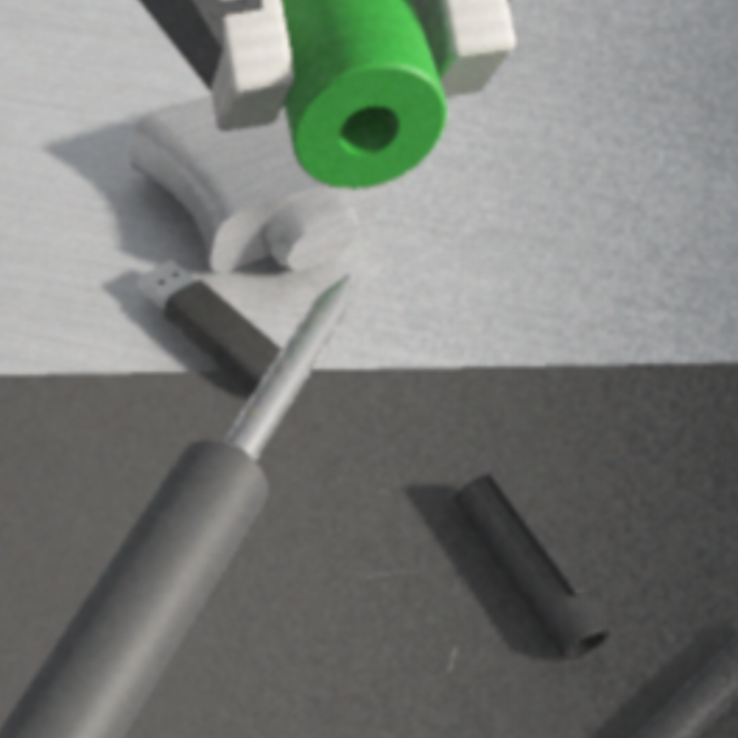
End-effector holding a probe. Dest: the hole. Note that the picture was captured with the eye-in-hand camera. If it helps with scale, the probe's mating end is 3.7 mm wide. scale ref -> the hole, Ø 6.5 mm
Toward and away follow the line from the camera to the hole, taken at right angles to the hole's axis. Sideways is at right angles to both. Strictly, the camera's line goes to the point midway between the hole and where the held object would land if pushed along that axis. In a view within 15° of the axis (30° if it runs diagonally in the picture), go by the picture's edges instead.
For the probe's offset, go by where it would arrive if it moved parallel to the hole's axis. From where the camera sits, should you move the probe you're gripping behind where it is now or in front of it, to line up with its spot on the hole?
In front
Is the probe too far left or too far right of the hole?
left
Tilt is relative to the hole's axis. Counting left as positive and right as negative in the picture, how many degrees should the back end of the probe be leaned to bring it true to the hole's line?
-29°
